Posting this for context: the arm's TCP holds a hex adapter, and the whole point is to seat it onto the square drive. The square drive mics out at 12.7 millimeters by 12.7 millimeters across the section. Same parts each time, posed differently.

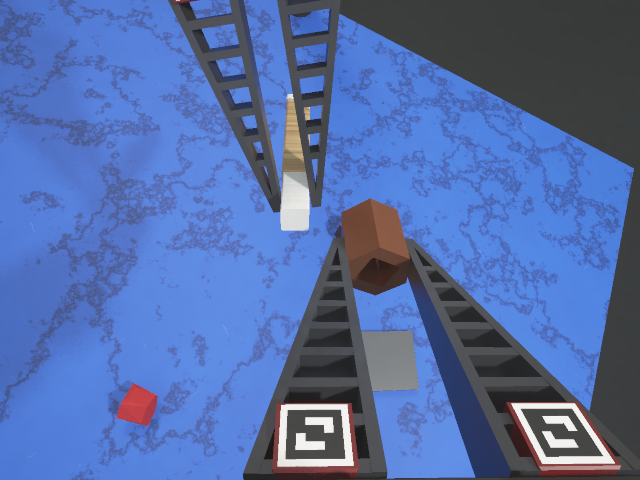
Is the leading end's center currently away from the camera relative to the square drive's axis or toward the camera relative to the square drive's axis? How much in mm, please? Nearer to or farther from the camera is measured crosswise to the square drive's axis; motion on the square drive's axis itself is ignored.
away, 2.4 mm

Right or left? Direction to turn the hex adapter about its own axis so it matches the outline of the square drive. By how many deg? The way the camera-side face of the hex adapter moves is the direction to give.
left, 26°
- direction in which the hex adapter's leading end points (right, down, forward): [-0.04, -0.68, 0.73]
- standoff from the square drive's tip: 2.3 mm

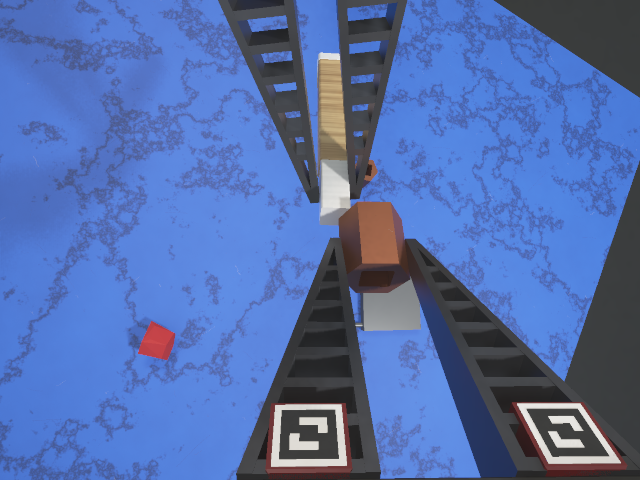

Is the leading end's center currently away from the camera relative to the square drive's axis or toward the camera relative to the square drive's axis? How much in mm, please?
away, 2.6 mm

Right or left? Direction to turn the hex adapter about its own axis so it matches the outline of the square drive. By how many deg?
right, 2°
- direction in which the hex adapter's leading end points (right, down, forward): [-0.02, -0.83, 0.56]
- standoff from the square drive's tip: 0.3 mm

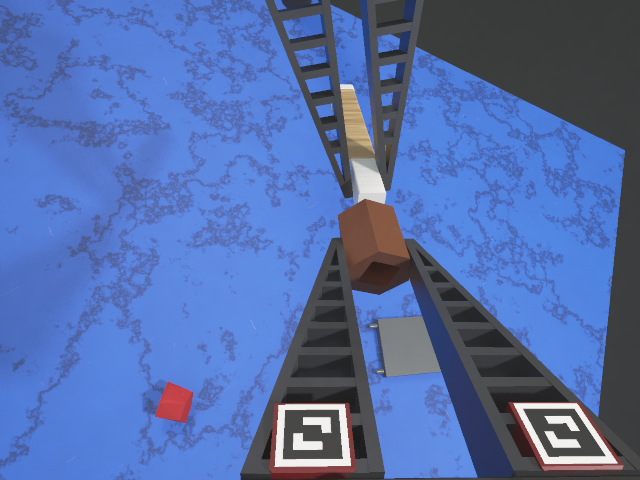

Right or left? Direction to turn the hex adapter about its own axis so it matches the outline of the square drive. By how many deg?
left, 21°
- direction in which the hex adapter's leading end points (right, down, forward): [-0.10, -0.72, 0.68]
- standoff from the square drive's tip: 11.9 mm
